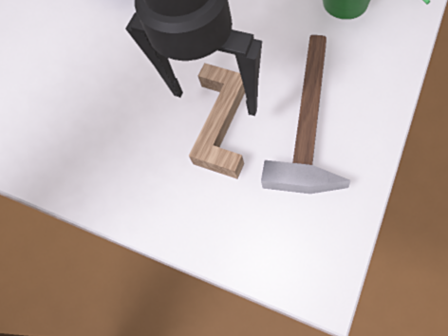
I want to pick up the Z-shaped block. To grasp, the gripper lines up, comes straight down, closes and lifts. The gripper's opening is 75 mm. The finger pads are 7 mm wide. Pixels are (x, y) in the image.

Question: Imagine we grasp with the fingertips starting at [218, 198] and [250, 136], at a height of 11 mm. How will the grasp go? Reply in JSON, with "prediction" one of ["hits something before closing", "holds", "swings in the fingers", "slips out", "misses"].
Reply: {"prediction": "holds"}
